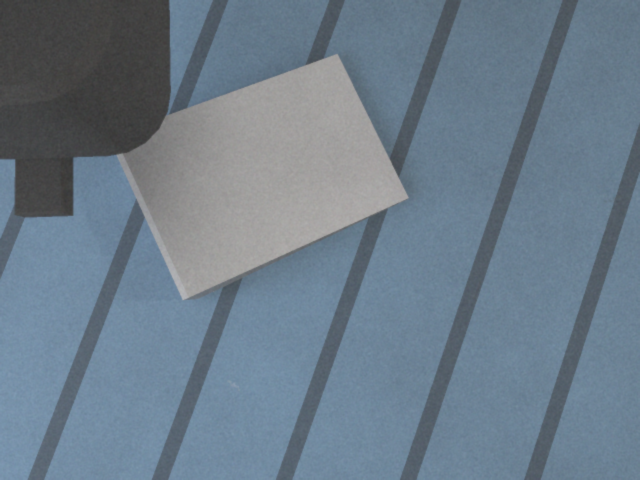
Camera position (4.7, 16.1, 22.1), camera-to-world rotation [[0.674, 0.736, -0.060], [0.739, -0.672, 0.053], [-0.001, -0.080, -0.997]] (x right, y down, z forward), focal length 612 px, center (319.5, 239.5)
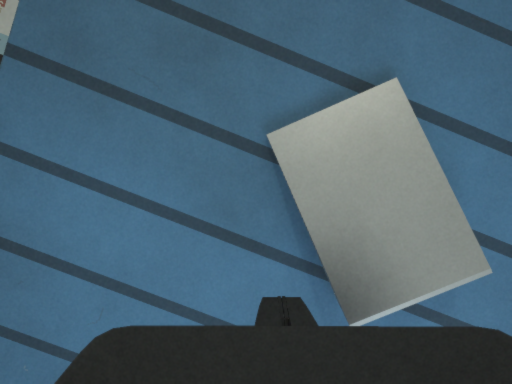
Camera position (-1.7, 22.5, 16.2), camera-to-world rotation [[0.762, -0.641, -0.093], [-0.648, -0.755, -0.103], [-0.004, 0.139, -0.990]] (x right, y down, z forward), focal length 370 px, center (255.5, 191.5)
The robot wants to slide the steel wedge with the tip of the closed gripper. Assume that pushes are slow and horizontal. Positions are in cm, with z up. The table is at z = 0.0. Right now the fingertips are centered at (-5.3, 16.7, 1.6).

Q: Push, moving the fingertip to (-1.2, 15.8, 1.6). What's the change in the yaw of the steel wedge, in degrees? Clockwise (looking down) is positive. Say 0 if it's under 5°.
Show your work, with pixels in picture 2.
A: The push goes from (281, 304) to (371, 259).
In picture 2, it goes mostly right.
The center of mass is at (379, 221). Projected to the push's height, it's at (386, 226).
The push's line passes below the center of mass.
Pushing right, below the center of mass, turns it counterclockwise.
Answer: -16
